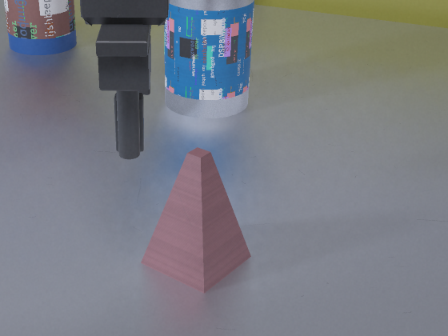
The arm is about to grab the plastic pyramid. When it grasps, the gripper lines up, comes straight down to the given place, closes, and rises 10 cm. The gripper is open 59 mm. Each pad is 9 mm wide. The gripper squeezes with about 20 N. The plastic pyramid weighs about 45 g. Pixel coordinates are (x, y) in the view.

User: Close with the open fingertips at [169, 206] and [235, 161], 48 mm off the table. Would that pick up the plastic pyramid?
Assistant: Yes.
